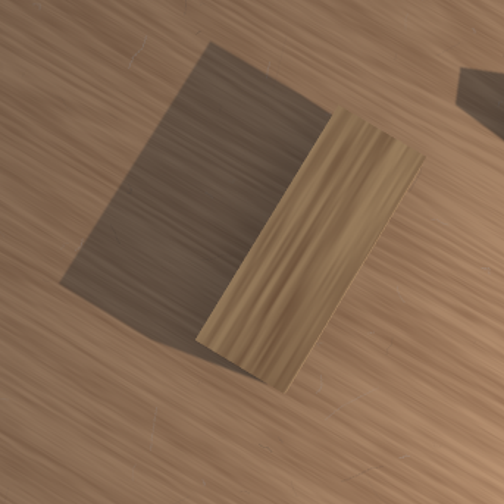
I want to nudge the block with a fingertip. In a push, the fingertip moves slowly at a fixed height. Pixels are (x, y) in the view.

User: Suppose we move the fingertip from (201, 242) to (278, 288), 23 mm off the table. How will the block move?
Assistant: It slides, and turns counterclockwise by about 25° (seen from above).
